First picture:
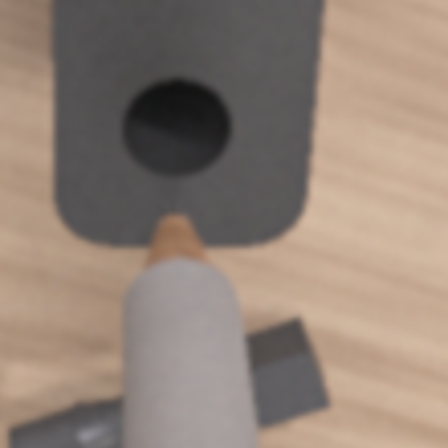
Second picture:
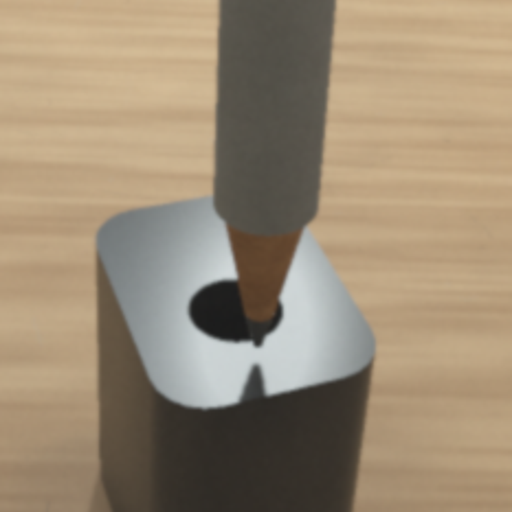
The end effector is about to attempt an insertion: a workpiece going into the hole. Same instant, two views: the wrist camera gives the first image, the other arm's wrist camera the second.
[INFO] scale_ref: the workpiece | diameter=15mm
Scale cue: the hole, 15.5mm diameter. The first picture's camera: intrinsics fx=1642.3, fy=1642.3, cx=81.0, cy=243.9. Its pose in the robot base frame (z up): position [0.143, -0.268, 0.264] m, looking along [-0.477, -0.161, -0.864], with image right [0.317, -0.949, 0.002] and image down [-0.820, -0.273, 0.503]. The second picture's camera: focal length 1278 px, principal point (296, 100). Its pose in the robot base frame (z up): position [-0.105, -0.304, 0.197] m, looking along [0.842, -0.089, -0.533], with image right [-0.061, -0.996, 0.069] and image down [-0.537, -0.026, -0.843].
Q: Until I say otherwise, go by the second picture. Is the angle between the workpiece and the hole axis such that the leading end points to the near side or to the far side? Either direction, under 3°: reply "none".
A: none
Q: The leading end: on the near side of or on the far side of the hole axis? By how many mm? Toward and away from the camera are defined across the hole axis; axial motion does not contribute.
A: 10.2 mm to the near side
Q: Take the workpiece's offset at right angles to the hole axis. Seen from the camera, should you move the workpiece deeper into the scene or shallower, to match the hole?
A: Deeper
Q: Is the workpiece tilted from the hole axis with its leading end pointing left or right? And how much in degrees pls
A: 1° right
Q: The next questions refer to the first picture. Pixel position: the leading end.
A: (172, 205)
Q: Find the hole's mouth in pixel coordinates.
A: (176, 128)
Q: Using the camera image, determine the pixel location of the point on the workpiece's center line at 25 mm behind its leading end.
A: (179, 299)
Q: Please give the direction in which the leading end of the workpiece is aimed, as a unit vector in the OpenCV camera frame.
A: [0.01, -0.51, 0.86]
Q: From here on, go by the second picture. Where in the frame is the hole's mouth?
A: (235, 309)
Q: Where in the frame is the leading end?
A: (257, 344)
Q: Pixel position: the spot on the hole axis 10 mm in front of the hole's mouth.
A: (238, 261)
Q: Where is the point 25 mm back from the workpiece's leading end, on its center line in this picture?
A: (265, 216)
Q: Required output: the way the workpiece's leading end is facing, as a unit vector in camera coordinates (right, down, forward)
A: [-0.06, 0.84, 0.54]
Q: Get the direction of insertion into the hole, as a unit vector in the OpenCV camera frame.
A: [-0.07, 0.84, 0.53]
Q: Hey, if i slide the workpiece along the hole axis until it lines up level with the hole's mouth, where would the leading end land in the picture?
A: (257, 355)
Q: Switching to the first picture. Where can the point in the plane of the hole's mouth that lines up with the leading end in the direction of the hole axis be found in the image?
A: (171, 197)
